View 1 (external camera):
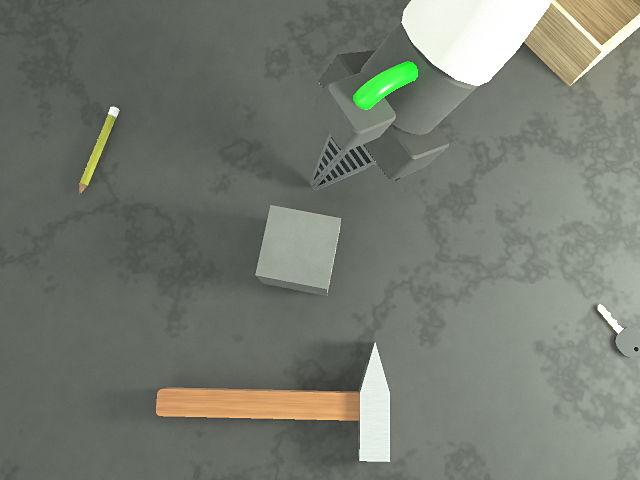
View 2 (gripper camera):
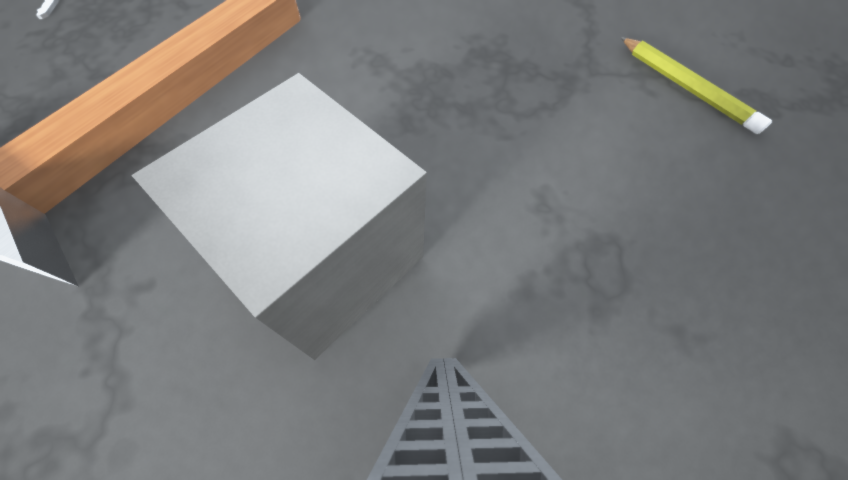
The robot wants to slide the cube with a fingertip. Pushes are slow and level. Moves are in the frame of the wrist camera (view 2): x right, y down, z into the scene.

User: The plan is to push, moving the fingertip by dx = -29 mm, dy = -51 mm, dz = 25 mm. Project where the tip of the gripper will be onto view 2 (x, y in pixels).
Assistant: [372, 229]

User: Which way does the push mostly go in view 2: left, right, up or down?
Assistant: up

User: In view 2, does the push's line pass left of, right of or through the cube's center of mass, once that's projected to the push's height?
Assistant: Right of it

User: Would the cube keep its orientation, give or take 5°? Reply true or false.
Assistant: false
